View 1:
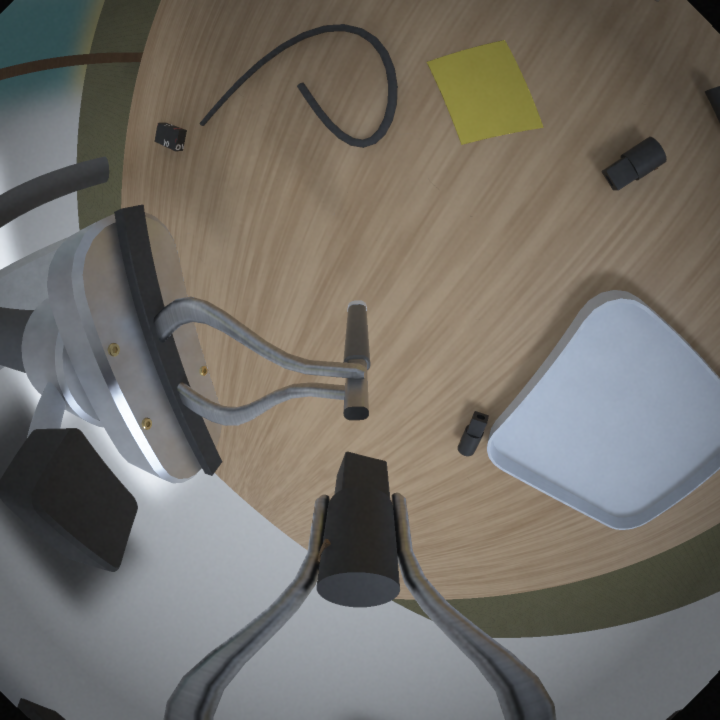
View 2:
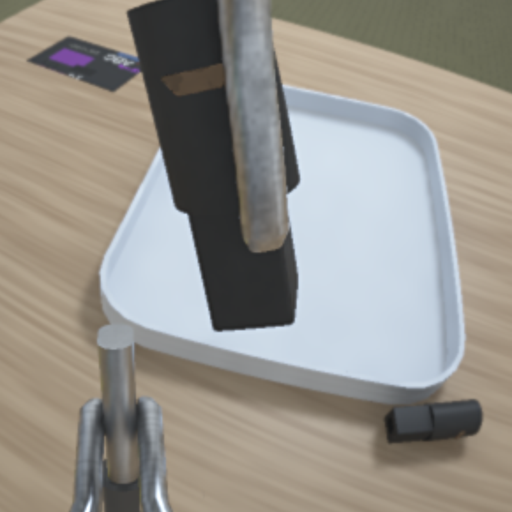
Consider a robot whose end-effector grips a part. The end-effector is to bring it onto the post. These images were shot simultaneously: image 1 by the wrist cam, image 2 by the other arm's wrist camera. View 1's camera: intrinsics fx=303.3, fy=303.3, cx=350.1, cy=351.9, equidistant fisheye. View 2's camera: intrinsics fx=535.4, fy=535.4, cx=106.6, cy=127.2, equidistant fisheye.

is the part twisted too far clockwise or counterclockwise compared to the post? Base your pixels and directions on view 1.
clockwise

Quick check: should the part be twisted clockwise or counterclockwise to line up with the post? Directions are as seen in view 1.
counterclockwise

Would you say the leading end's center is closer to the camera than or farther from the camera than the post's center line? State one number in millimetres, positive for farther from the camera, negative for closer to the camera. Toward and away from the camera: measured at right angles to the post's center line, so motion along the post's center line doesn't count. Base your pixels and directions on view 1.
+19.2

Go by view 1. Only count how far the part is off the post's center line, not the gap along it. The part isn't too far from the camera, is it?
Yes, it is.

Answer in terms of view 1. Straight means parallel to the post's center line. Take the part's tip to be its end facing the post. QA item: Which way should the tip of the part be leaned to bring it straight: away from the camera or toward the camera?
The tip should be leaned 11° toward the camera.

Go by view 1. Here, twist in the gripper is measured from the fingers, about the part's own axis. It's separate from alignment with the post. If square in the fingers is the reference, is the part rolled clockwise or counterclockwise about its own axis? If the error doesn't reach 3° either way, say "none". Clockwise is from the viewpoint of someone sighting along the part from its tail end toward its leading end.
clockwise
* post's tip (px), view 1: (356, 413)
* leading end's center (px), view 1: (361, 469)
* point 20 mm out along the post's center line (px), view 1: (355, 472)
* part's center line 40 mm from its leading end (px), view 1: (358, 588)
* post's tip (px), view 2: (115, 336)
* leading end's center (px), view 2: (258, 304)
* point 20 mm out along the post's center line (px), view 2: (107, 191)
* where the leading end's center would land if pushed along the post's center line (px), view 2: (257, 323)
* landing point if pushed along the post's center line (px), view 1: (361, 461)

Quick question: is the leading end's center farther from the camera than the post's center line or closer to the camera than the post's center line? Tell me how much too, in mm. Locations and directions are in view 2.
farther, 2.6 mm

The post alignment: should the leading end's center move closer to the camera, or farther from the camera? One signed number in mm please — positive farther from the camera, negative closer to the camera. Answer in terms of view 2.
-2.6
